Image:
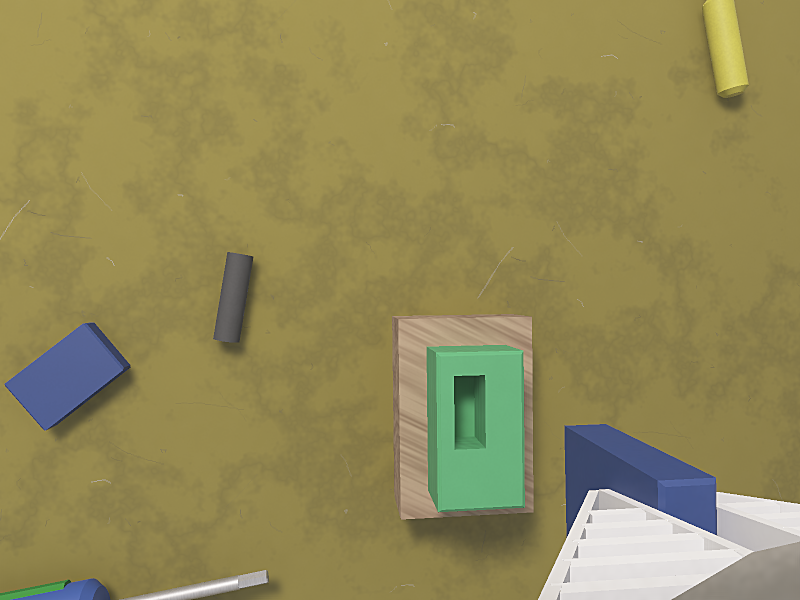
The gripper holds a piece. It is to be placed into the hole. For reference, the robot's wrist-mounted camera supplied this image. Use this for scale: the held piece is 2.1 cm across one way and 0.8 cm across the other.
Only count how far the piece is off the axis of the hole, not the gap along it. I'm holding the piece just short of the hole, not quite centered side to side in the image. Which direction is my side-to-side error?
Rightward.
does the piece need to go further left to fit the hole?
yes
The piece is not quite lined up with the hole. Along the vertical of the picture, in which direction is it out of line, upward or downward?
Upward
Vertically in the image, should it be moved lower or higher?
Lower
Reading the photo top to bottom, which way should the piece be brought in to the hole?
Toward the bottom
